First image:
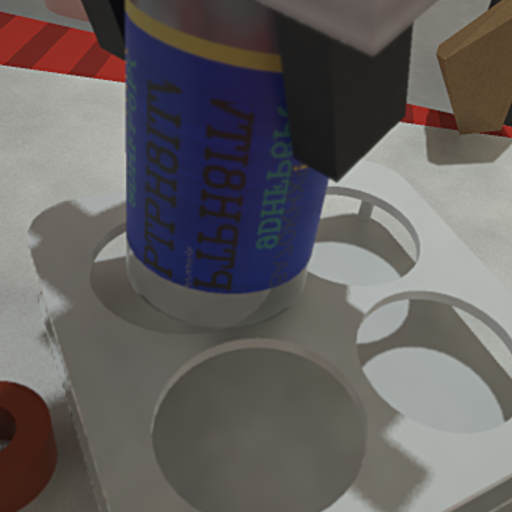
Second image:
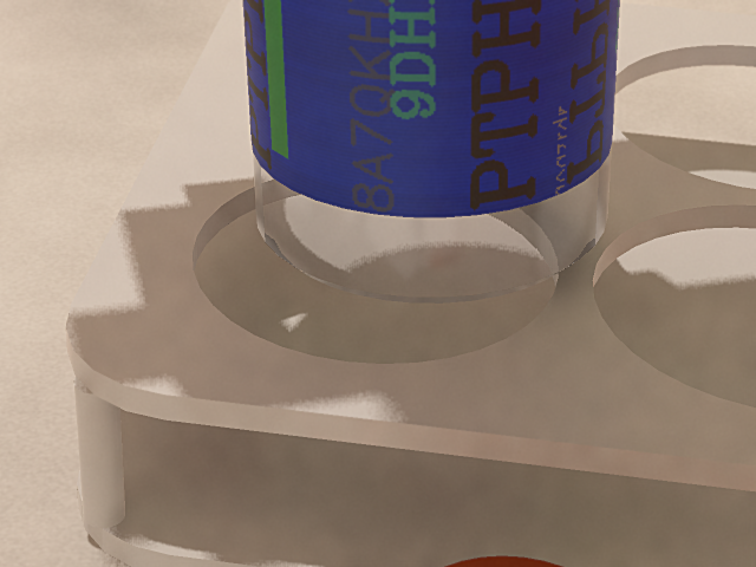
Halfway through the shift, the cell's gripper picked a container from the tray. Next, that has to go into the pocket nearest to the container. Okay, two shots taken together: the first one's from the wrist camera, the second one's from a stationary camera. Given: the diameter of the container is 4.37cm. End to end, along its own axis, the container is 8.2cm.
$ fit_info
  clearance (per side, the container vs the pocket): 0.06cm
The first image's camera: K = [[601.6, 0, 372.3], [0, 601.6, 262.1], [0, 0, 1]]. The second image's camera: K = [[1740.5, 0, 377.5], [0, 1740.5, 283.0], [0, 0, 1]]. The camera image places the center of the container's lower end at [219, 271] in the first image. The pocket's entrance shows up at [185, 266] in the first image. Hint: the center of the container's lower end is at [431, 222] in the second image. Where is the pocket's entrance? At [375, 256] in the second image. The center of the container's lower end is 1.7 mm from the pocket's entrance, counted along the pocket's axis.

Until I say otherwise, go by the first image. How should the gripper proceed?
Swing the container's upper end 5° towards the camera, pivoting on its leading end. Move the container 8 mm left and 3 mm away from the camera. Then slide it straight in.
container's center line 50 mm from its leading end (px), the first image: [240, 85]
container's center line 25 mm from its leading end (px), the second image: [430, 35]
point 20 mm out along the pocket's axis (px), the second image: [382, 111]
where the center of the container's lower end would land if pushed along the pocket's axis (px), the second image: [430, 234]
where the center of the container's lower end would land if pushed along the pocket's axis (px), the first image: [218, 276]
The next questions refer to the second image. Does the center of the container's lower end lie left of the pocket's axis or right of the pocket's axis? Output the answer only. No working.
right
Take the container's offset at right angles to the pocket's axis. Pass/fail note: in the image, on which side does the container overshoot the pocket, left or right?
Right
